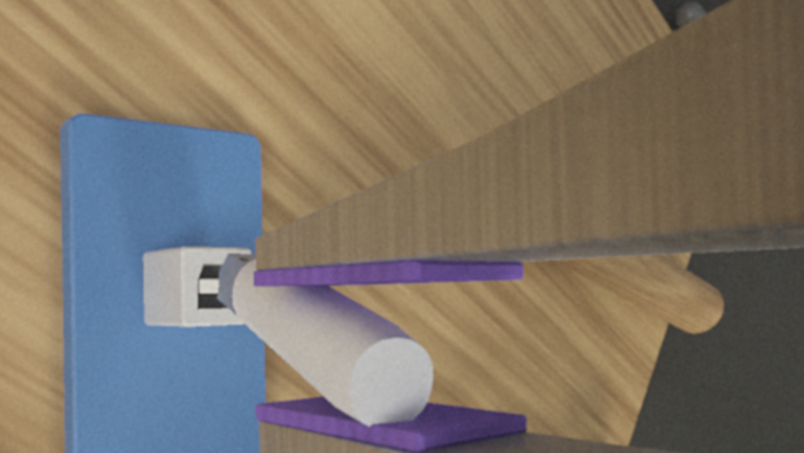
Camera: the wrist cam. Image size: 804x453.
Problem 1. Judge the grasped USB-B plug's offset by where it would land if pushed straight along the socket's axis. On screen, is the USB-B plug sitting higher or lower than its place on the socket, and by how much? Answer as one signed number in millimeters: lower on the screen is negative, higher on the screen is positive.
+1.5 mm
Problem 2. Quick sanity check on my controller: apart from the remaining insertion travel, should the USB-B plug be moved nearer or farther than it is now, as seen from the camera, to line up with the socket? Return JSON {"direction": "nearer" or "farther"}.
{"direction": "farther"}
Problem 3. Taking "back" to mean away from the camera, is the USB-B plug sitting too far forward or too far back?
too far forward
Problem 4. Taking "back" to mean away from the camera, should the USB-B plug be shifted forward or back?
back
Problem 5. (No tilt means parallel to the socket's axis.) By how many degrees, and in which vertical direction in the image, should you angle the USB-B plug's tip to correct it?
12.5° down
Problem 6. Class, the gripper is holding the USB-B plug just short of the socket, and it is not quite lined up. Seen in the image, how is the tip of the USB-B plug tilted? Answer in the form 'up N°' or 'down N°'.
up 12.5°
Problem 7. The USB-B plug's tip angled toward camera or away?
away
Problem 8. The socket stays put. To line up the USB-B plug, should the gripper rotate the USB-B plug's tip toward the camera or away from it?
Rotate the tip 16.8° toward the camera.
